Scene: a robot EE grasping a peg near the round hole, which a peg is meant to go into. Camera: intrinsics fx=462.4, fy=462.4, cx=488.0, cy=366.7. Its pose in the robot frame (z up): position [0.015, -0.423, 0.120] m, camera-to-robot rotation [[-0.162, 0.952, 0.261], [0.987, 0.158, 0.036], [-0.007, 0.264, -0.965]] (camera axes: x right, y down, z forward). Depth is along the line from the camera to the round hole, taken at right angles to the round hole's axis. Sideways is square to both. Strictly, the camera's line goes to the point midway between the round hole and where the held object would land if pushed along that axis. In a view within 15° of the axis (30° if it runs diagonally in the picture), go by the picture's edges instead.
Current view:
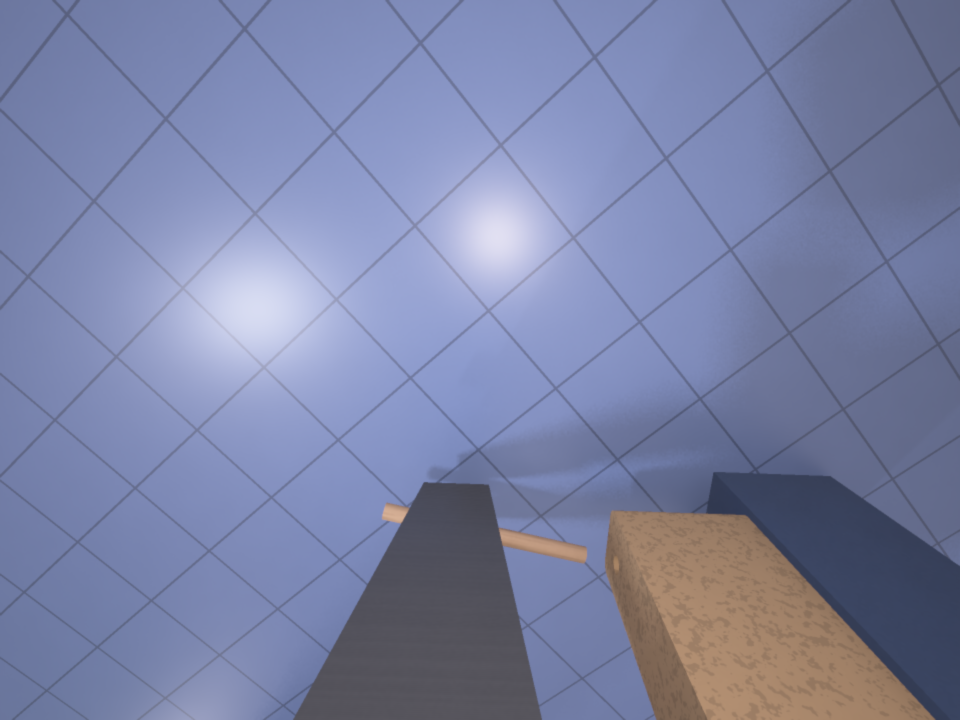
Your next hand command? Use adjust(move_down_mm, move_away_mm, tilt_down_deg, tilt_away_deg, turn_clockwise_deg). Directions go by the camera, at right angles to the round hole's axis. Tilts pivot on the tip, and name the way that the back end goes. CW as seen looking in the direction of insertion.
adjust(2.0, -7.8, 9, 7, 0)
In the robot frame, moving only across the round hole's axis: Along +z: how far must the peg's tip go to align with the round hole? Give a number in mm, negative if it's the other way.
7.4
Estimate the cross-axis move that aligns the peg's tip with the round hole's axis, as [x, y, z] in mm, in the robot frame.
[-3.1, -0.4, 7.4]
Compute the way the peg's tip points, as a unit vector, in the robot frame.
[0.07, 1.00, 0.01]
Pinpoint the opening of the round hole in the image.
[616, 564]
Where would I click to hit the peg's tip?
[584, 555]
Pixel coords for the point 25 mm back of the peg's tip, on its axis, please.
[489, 534]
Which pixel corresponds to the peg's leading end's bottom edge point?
[583, 563]
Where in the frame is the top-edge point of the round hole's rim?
[615, 554]
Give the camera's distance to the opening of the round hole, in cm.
12.4 cm
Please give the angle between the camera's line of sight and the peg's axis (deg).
72°
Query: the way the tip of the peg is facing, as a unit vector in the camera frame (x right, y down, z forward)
[0.97, 0.23, 0.04]
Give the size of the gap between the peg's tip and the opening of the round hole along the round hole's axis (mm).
5.9 mm
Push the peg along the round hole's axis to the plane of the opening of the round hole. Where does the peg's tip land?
[607, 555]
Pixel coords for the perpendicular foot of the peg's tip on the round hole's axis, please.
[591, 564]
